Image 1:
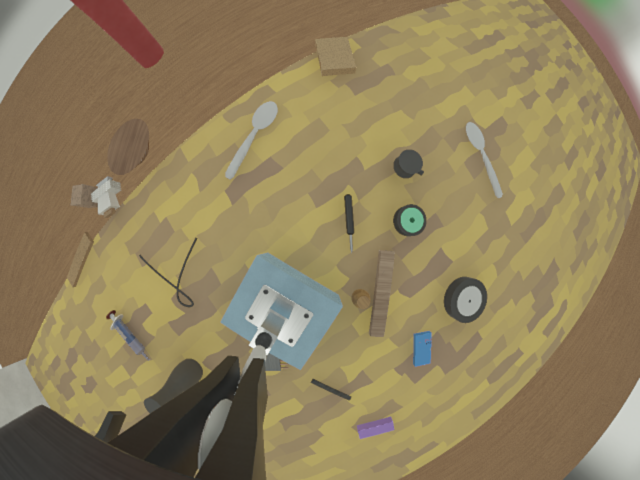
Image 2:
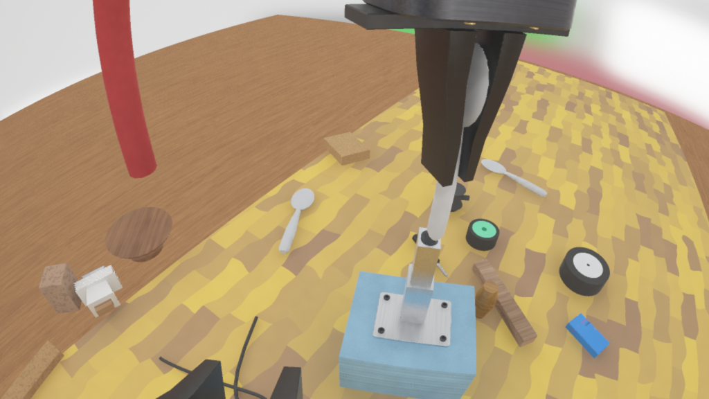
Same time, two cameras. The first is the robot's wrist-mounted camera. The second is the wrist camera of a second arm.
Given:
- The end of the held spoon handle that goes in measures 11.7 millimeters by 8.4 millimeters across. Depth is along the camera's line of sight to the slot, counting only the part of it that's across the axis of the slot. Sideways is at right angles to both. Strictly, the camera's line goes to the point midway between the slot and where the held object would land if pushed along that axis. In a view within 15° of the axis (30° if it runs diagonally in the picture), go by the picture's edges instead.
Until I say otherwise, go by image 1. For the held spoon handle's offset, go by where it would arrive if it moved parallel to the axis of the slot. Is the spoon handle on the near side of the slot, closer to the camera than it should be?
No

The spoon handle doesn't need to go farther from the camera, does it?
No, it doesn't.
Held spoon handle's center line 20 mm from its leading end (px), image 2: [440, 208]

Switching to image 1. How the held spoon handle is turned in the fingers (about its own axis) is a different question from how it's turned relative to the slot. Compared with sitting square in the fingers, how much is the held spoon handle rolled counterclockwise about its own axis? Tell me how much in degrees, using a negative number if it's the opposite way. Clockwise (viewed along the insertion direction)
+4
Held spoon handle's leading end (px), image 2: [434, 236]
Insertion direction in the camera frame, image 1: [0.00, 0.00, 1.00]

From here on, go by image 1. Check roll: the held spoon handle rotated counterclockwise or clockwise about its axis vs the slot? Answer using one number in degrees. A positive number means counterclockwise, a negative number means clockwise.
+35
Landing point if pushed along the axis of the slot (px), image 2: [432, 243]
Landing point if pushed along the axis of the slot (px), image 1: [262, 348]
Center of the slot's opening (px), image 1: [263, 341]
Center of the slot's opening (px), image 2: [429, 237]

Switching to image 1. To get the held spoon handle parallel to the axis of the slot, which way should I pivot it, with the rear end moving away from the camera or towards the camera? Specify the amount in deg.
4 degrees away
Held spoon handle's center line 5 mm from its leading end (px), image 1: [259, 354]
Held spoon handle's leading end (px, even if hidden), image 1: [260, 351]
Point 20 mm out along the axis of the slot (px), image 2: [435, 212]

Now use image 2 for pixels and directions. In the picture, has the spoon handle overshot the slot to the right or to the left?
It has overshot to the right.

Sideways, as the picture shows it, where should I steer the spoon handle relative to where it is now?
Further left
